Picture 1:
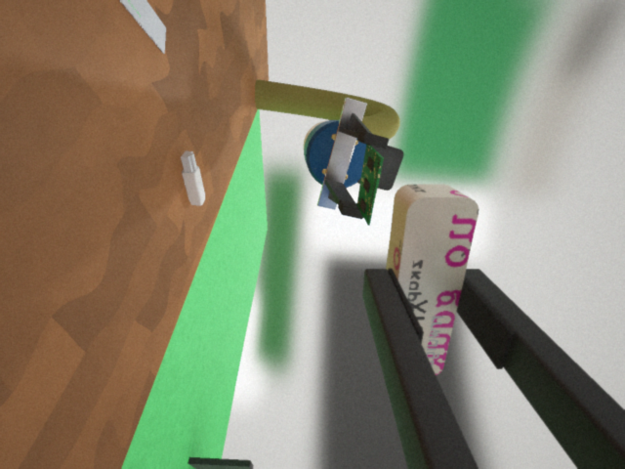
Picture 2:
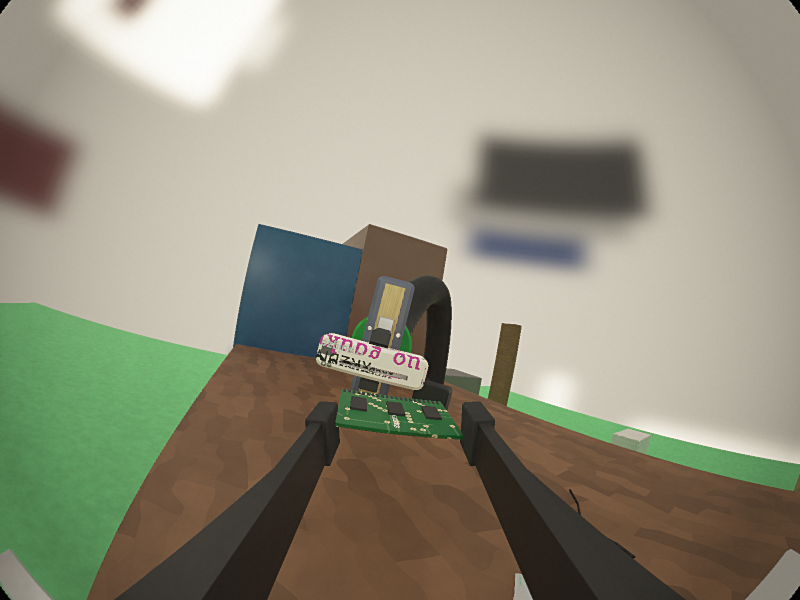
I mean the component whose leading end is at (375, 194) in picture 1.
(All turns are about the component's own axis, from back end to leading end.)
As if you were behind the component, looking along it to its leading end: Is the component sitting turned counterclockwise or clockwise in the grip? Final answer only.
clockwise
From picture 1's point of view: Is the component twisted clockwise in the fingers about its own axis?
no
